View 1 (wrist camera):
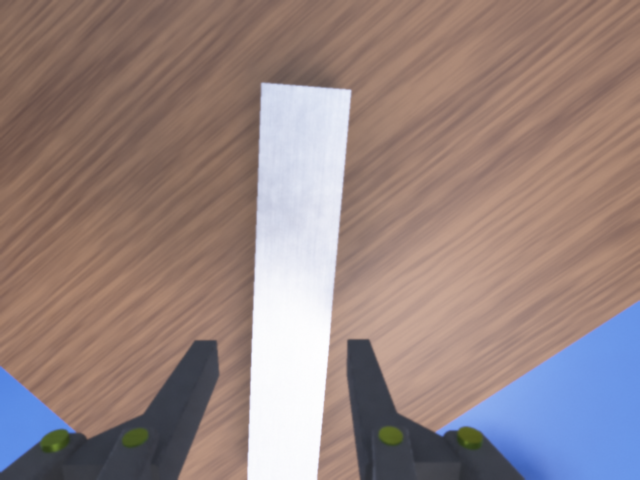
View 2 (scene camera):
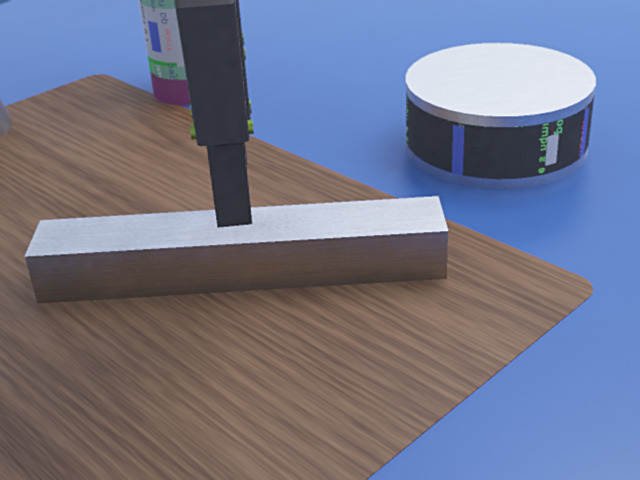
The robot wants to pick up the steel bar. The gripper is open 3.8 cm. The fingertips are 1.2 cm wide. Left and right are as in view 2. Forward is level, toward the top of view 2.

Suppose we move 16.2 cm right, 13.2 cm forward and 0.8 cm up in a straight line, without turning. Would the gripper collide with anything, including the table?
No.
